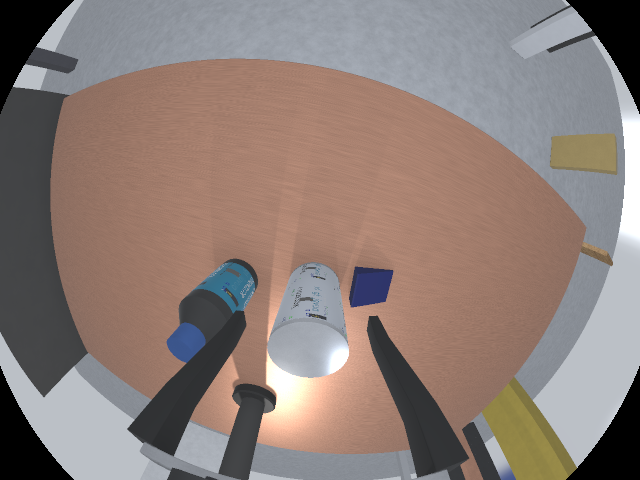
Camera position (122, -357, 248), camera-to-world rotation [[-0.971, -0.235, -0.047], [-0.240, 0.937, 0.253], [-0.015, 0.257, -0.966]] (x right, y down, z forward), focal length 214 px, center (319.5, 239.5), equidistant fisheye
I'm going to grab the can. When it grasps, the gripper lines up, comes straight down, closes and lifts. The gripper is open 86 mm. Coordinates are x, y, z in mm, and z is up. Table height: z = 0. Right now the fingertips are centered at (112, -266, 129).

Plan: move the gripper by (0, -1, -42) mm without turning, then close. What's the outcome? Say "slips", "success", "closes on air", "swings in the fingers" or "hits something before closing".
slips

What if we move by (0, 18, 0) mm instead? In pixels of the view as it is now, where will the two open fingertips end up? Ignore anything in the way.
(244, 336) and (359, 341)

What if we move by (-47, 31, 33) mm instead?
(297, 395) and (418, 388)

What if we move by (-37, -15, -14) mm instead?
(301, 305) and (414, 304)

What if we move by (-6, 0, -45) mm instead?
(267, 291) and (364, 293)

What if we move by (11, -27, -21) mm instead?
(243, 270) and (360, 274)

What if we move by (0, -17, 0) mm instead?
(247, 299) and (376, 303)

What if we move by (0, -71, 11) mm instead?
(252, 225) and (411, 229)

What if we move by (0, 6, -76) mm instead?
(268, 281) and (352, 283)
